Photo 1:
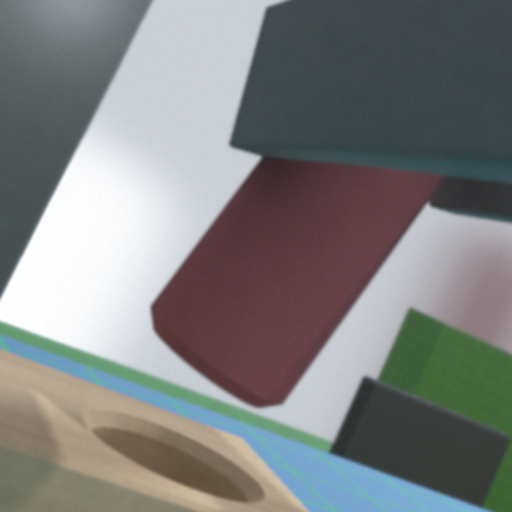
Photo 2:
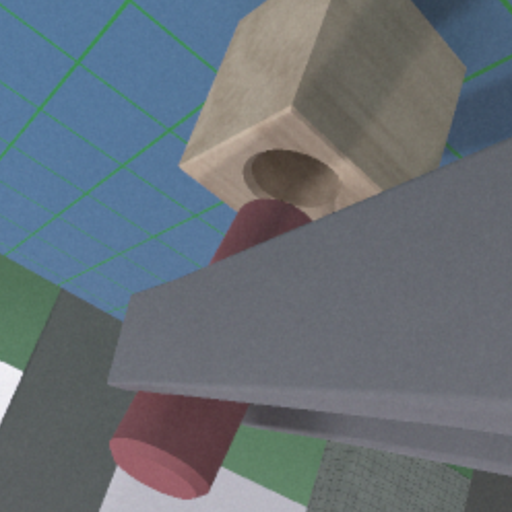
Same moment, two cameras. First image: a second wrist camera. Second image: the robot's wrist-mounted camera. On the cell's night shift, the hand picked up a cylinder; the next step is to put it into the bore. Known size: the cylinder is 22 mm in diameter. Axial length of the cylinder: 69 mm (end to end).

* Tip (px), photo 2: x=281, y=227
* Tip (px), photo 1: x=207, y=366
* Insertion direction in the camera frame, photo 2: [0.33, -0.90, 0.29]

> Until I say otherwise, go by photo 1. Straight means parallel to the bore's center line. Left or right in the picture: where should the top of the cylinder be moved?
Left

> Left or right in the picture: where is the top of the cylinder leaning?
Right
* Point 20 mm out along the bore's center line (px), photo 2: x=268, y=253
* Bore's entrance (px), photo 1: x=174, y=454

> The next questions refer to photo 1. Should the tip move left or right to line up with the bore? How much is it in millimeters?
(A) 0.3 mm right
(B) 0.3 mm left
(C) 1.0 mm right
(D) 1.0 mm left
C

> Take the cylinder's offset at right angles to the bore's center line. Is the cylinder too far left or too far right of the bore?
left
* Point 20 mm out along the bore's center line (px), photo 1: x=241, y=312
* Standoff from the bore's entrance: 11.8 mm
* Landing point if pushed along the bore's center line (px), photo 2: x=295, y=187
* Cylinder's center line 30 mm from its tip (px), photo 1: x=341, y=183
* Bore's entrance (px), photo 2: x=293, y=185
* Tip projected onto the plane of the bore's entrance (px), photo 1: x=167, y=451
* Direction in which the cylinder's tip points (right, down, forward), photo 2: [0.42, -0.80, 0.44]

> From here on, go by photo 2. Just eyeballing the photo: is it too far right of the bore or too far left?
It's too far right.
